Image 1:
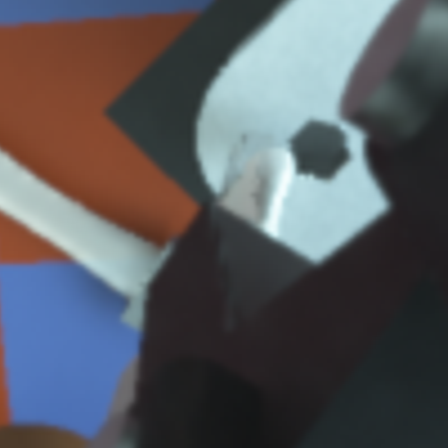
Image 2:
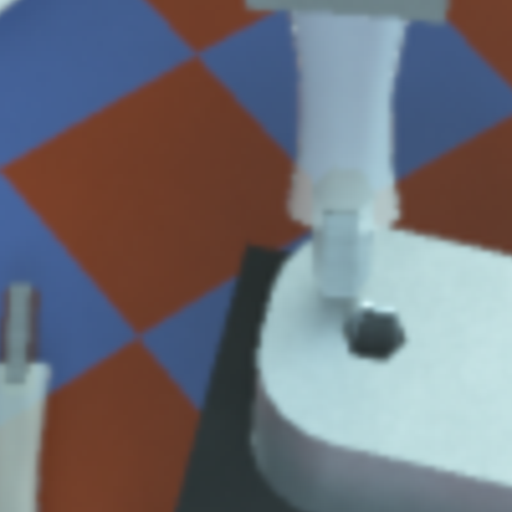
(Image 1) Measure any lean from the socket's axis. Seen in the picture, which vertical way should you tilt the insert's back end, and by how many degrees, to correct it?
Up, 4.6°
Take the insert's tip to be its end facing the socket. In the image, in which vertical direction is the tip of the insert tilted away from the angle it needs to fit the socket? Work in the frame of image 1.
Up
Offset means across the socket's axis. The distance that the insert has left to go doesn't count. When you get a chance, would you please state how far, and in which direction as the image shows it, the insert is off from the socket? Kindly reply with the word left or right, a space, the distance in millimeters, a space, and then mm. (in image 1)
left 5 mm
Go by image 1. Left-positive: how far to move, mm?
-5 mm
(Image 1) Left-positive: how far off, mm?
5 mm
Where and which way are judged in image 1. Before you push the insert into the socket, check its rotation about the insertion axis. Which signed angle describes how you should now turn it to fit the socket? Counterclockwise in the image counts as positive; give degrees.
-7.2°
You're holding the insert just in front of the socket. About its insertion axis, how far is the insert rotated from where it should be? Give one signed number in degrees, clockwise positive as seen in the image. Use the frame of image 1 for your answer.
-7.2°
